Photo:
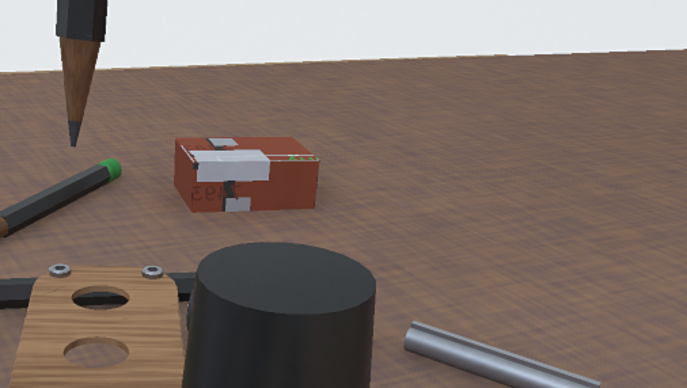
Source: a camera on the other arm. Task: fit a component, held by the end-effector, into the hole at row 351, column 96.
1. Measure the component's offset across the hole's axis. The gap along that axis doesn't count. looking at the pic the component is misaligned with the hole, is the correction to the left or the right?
to the right

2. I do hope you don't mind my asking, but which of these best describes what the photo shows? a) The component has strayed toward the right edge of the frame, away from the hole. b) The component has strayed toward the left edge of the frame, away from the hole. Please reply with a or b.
b

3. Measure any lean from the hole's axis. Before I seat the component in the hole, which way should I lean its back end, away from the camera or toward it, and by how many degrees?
Toward the camera, by 7 degrees.

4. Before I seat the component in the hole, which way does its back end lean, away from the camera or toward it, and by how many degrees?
Away from the camera, by 7 degrees.

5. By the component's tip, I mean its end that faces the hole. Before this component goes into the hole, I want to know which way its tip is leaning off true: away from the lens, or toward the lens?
Toward the lens

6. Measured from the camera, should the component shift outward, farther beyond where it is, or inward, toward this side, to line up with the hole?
Inward

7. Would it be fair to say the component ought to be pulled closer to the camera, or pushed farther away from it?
pulled

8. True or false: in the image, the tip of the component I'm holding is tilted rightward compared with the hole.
False

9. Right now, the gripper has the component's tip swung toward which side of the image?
Left

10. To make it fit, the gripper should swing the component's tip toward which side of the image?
Right
